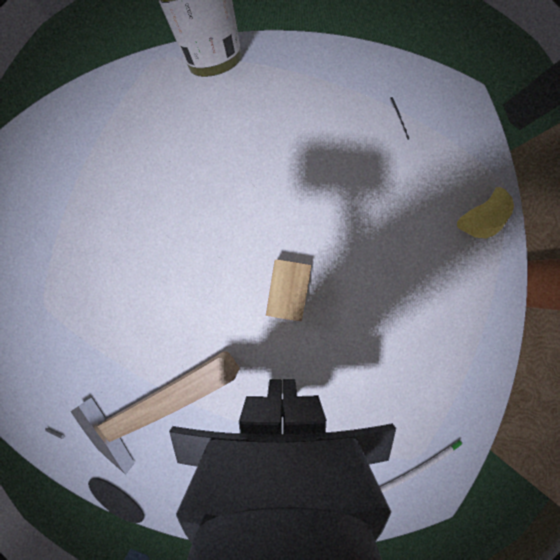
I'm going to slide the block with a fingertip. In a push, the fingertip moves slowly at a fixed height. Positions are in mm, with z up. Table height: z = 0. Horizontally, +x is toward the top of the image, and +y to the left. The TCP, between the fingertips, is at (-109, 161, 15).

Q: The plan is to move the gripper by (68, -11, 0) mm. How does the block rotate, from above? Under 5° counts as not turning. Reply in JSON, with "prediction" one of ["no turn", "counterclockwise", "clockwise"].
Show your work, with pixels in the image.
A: The push goes from (282, 393) to (299, 302).
In the image, it goes mostly up.
The center of mass is at (287, 289).
The push's line passes right of the center of mass.
Pushing up, right of the center of mass, turns it counterclockwise.
Answer: {"prediction": "counterclockwise"}
